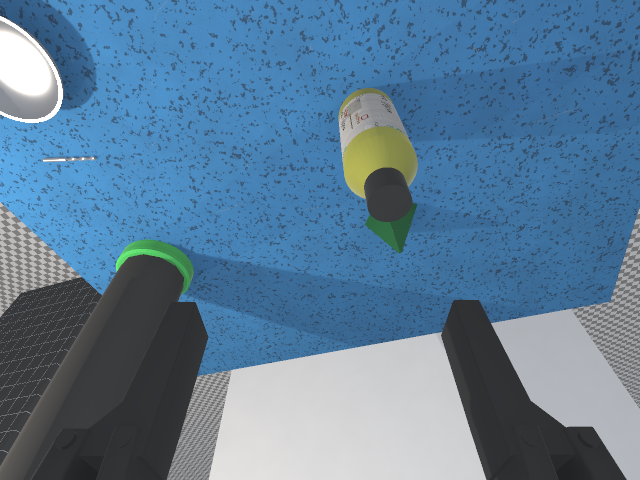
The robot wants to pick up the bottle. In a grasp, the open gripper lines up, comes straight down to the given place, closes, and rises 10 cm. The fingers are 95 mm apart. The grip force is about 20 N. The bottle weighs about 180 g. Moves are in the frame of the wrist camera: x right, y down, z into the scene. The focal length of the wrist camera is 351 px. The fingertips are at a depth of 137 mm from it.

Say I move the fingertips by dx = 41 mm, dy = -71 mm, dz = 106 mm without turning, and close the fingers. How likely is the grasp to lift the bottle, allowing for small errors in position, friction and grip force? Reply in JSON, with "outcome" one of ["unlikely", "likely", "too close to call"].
{"outcome": "likely"}

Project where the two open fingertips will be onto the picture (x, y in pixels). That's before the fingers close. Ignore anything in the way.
(312, 182) and (449, 181)

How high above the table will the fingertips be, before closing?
116 mm

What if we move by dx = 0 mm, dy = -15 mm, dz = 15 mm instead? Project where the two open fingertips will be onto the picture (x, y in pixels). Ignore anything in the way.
(214, 278) and (434, 276)

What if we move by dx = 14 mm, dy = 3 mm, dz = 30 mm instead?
(253, 312) and (454, 311)

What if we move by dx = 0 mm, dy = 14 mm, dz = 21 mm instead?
(217, 341) and (430, 340)

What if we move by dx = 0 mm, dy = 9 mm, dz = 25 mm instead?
(220, 328) and (426, 326)

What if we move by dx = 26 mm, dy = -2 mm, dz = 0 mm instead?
(268, 314) and (512, 313)

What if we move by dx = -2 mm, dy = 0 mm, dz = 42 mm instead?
(226, 301) and (414, 300)

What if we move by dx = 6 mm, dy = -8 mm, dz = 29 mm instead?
(236, 289) and (437, 288)

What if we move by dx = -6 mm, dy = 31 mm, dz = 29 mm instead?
(211, 372) and (412, 371)
